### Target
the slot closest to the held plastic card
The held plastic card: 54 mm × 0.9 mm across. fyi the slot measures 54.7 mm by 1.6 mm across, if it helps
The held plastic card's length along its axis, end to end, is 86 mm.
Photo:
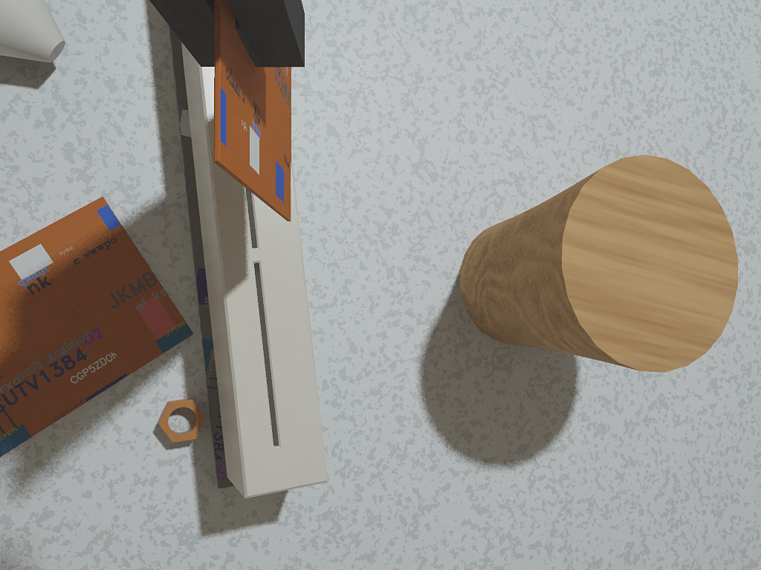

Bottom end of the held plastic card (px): (289, 119)
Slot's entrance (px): (245, 157)
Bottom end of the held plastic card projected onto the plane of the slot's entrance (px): (267, 147)
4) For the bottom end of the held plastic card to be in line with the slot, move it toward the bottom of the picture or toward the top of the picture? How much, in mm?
4 mm down
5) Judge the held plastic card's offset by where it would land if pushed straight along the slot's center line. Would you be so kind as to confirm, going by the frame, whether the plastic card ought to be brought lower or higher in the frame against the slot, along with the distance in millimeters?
Lower, 4 mm
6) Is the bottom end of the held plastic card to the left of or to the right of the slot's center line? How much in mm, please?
6 mm right
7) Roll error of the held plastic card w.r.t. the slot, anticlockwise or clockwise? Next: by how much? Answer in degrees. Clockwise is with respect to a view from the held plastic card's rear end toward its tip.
6.4° clockwise
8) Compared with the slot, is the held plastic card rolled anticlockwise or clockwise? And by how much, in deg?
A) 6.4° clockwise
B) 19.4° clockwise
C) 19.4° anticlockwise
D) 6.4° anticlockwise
A
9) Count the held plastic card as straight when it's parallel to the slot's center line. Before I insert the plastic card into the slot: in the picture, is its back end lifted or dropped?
Dropped
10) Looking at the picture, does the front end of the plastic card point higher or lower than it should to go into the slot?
higher
